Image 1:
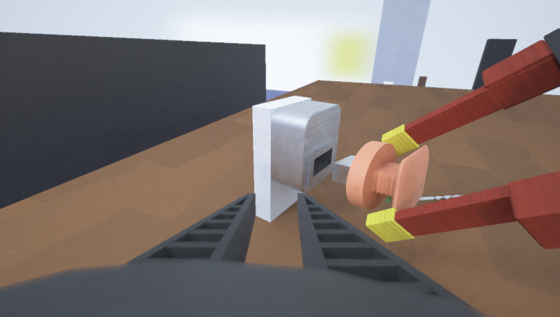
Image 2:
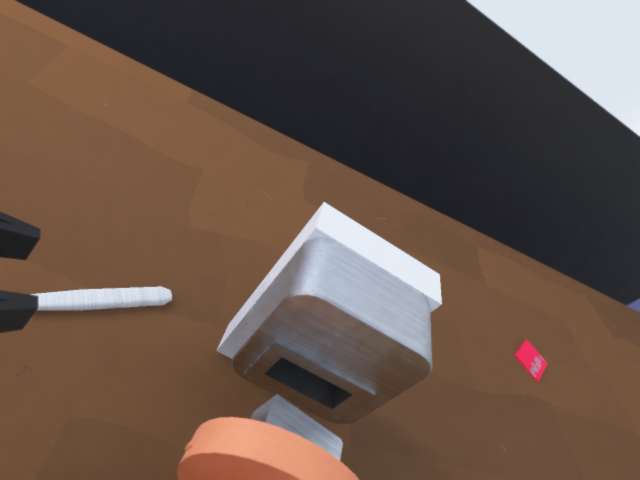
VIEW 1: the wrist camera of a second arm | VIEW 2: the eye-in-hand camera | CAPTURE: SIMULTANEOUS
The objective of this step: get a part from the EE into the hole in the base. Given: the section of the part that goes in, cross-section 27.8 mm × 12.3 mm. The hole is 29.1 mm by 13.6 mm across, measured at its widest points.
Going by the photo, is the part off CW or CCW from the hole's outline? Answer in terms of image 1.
It's off 6° CW.
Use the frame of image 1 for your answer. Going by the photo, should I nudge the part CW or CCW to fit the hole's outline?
Nudge it 6° CCW.
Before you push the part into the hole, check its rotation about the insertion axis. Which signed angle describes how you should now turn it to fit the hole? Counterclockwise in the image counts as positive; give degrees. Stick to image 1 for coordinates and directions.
+6°
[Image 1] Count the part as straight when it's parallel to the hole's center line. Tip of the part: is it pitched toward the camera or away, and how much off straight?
Away, 7°
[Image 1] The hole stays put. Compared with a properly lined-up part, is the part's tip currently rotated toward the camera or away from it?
The tip is rotated 7° away from the camera.
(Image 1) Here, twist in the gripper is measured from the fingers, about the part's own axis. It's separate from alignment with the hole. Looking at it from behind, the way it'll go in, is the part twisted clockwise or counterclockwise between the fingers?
clockwise
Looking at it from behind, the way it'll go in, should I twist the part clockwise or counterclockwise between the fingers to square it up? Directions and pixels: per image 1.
counterclockwise
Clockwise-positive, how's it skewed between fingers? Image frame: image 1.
+32°
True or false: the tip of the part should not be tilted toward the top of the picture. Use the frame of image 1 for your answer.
False
